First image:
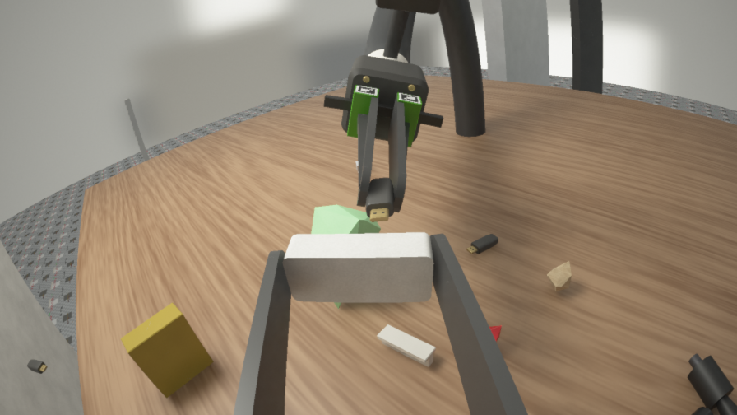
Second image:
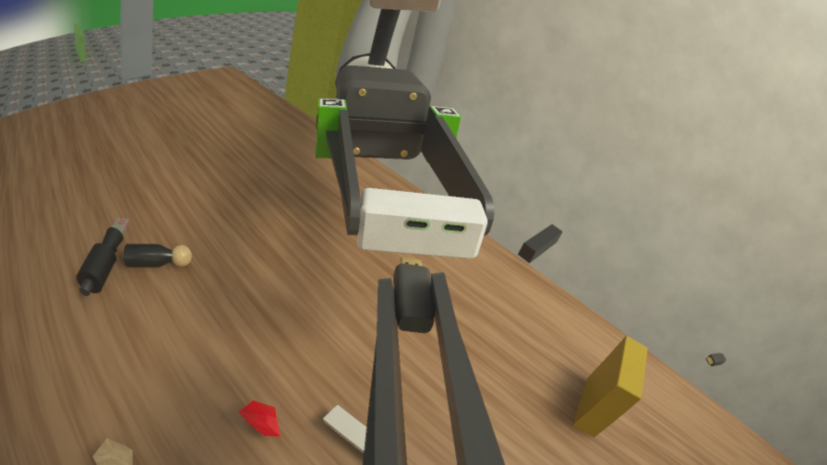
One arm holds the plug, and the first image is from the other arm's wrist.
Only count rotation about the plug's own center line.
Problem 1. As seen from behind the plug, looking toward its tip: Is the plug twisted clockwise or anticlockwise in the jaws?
Clockwise
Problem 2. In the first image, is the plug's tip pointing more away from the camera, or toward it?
Toward
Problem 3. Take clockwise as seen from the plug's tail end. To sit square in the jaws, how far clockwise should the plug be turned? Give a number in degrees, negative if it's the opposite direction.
-18
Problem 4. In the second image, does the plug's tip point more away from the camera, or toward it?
Away
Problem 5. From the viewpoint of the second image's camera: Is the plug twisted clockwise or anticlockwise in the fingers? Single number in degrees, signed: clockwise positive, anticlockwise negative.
18
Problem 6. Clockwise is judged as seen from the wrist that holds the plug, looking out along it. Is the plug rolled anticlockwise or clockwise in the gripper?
Clockwise
